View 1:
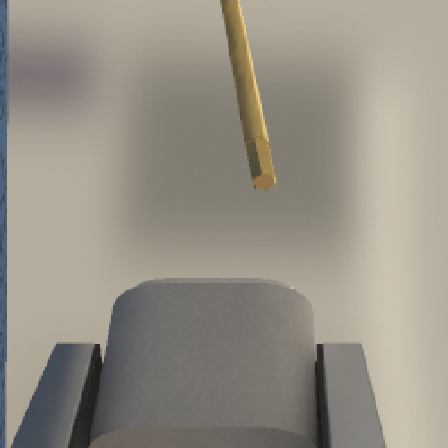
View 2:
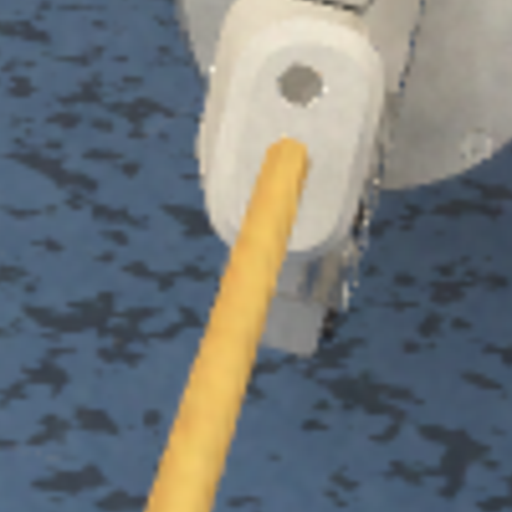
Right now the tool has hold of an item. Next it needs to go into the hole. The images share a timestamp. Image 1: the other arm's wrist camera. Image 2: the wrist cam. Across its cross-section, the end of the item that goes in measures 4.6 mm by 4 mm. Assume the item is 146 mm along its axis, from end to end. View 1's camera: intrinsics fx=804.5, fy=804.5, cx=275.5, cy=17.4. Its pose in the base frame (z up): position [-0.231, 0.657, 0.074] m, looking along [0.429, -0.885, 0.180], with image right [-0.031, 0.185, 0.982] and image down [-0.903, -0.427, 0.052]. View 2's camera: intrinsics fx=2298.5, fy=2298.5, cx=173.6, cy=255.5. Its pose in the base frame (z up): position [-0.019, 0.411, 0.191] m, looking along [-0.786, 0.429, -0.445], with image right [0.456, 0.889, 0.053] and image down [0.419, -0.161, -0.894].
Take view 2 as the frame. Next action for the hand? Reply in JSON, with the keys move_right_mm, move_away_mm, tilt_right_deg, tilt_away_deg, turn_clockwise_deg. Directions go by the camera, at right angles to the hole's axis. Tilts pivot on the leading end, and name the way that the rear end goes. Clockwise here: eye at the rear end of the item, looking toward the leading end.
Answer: {"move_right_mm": 3.3, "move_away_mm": 1.6, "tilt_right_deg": 13, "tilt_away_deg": -2, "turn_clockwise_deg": -12}
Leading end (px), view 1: [264, 181]
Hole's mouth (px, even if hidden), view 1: [263, 308]
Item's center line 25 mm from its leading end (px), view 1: [249, 102]
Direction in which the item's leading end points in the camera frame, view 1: [0.14, 0.47, -0.87]
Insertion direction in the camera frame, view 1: [0.00, 0.63, -0.78]
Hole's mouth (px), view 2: [300, 85]
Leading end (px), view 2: [288, 156]
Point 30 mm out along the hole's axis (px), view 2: [329, 171]
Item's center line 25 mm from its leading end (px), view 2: [254, 266]
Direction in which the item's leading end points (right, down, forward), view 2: [0.17, -0.43, 0.89]
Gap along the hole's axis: 26.6 mm
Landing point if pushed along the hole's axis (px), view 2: [267, 81]
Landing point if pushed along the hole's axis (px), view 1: [262, 321]
